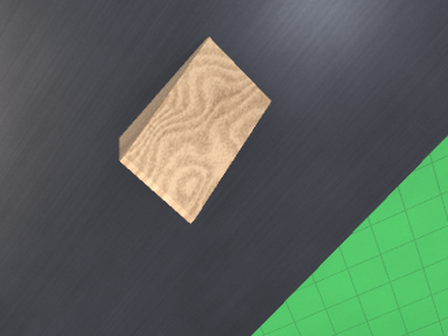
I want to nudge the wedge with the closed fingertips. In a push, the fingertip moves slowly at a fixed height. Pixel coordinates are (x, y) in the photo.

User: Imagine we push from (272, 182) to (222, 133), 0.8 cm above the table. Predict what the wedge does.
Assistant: It slides, and turns counterclockwise by about 25° (seen from above).
